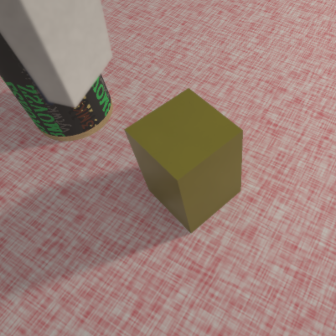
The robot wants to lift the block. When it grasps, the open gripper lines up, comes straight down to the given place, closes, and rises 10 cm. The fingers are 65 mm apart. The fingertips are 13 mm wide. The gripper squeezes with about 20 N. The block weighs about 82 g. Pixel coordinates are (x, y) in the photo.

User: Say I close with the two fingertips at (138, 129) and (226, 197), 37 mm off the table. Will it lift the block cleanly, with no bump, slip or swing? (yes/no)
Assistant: yes
